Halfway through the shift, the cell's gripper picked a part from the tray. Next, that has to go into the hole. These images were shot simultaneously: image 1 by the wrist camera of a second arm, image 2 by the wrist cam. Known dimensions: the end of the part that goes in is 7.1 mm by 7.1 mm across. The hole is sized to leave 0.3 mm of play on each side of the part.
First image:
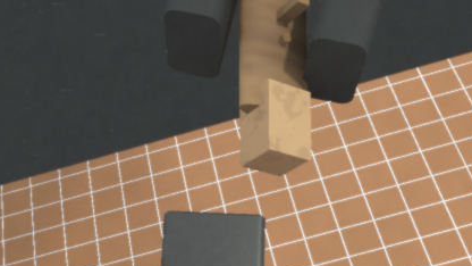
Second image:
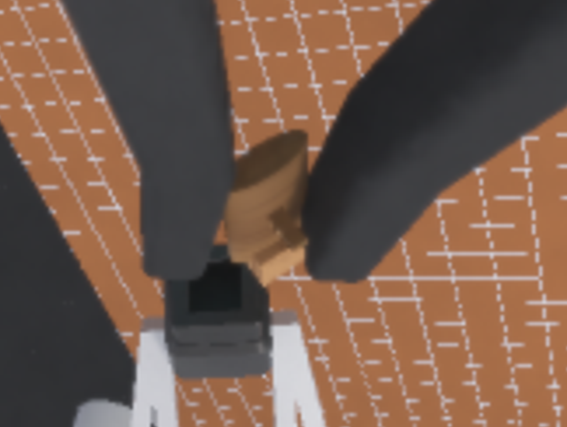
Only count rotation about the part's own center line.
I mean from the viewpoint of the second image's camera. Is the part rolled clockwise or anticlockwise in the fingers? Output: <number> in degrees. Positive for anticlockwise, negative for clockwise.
32

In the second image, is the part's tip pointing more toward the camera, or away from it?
Away

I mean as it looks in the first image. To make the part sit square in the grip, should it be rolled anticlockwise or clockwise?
Anticlockwise
